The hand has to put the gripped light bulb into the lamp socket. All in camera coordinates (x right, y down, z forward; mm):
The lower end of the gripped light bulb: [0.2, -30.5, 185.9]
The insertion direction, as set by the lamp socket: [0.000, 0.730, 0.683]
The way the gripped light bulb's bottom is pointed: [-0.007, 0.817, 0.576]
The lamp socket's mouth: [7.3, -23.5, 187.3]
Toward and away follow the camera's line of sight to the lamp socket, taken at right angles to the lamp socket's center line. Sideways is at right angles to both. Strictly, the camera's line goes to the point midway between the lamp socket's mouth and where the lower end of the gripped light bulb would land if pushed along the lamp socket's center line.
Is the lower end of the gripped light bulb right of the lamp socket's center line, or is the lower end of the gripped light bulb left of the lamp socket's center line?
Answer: Left
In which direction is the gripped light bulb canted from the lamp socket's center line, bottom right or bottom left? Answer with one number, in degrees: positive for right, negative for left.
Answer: 0
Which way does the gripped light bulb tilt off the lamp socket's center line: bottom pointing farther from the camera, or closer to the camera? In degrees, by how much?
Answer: 8 degrees closer
